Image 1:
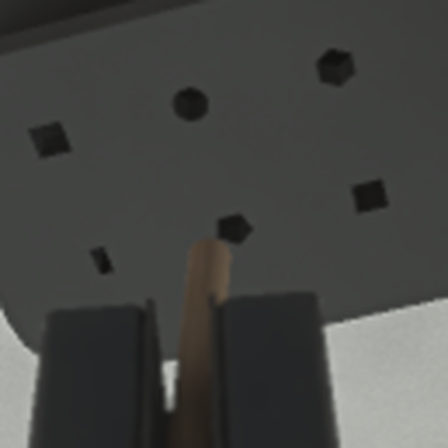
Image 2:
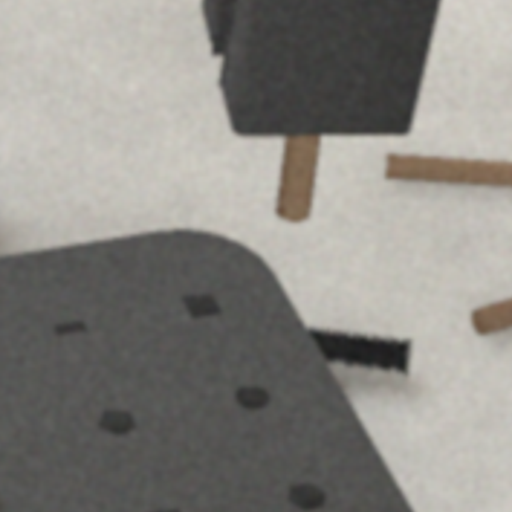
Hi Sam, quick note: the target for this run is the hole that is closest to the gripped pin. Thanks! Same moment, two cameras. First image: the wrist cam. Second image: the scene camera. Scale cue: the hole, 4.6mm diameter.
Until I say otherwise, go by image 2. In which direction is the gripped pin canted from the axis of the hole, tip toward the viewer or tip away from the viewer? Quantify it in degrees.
Toward, 2°

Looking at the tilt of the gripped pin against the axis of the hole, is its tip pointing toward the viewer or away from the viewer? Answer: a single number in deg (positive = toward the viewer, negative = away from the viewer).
2

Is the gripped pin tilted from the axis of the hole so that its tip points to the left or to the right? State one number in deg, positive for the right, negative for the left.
2

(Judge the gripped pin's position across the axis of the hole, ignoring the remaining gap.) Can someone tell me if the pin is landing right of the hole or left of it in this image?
It's landing right of it.

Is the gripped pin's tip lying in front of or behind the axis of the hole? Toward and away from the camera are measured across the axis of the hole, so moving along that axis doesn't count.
In front

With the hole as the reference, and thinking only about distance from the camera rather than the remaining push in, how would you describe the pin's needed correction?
Further from the camera
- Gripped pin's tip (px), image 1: (209, 255)
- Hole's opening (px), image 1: (190, 104)
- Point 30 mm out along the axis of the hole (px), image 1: (182, 236)
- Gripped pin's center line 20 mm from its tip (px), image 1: (198, 375)
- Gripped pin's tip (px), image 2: (293, 211)
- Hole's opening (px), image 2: (252, 397)
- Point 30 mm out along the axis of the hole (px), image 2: (281, 223)
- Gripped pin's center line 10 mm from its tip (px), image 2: (301, 146)
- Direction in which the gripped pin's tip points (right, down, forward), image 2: [-0.05, 0.79, 0.62]
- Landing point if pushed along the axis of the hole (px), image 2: (258, 413)
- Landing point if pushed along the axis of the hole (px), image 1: (214, 101)
